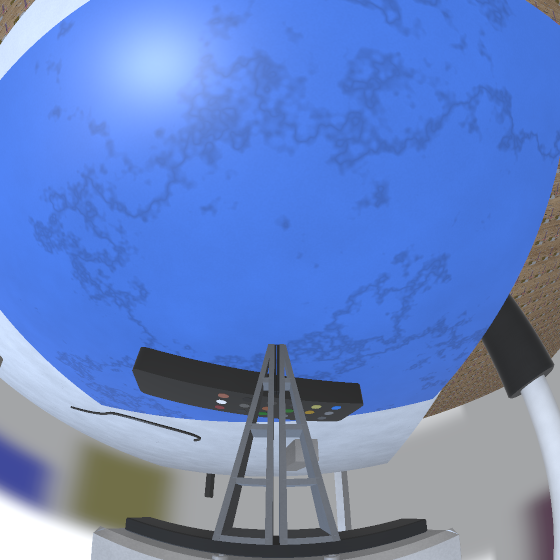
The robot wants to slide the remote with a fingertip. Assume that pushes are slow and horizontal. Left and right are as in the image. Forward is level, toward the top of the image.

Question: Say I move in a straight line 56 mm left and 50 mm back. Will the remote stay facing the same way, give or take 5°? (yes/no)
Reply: no
